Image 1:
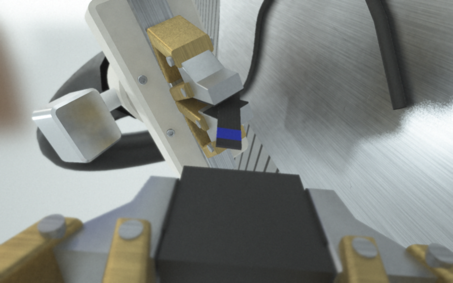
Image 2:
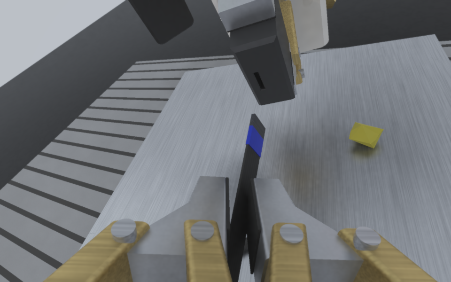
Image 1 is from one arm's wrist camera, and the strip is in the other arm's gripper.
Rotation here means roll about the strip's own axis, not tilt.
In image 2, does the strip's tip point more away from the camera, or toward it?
away
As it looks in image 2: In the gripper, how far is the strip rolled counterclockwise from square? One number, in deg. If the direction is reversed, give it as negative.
30
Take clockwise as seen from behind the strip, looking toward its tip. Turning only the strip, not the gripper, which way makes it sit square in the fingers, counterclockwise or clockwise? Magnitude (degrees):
30 deg clockwise
